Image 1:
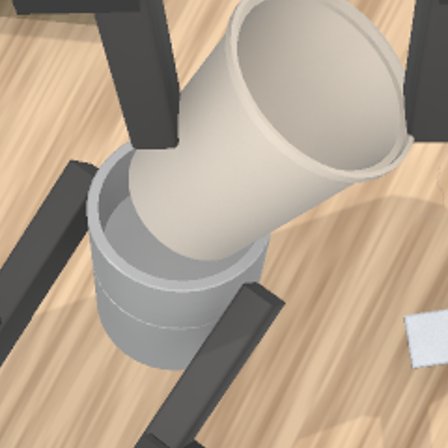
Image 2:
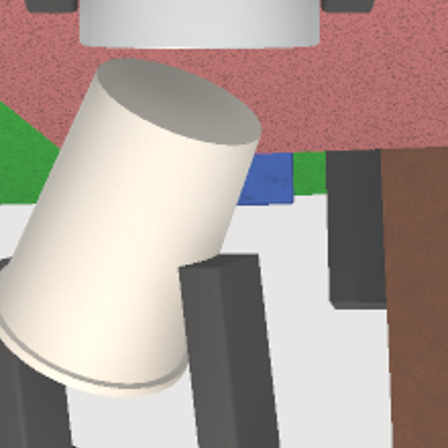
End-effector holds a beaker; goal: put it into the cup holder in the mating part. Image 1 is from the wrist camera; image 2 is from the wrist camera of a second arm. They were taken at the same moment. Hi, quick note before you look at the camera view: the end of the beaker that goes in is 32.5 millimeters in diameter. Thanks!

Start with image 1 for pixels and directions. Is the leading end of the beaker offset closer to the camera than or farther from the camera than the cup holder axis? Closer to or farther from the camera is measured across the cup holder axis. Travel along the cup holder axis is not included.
closer
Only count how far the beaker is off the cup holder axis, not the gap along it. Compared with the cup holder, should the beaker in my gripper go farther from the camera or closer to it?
It should go farther from the camera.
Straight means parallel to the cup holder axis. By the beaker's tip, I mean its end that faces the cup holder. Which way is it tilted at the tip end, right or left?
left
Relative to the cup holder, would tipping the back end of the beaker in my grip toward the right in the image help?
No
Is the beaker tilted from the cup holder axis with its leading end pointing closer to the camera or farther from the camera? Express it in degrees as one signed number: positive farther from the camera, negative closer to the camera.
-1.0
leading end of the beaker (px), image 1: x=194, y=194
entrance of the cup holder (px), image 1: x=181, y=206
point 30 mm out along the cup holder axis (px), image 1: x=186, y=136
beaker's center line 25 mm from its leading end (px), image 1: x=252, y=142
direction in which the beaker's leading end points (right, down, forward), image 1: [-0.56, 0.40, 0.73]
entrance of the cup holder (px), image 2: x=199, y=44
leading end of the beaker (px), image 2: x=180, y=99
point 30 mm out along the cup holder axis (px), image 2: x=199, y=204
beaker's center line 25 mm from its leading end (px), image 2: x=135, y=212
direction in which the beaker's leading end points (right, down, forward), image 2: [0.35, -0.87, -0.35]
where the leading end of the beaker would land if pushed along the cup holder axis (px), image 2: x=180, y=44
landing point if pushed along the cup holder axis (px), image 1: x=192, y=215
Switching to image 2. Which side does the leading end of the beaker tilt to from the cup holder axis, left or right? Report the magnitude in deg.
20.6° right
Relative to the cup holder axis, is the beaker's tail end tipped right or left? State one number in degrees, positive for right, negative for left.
-20.6
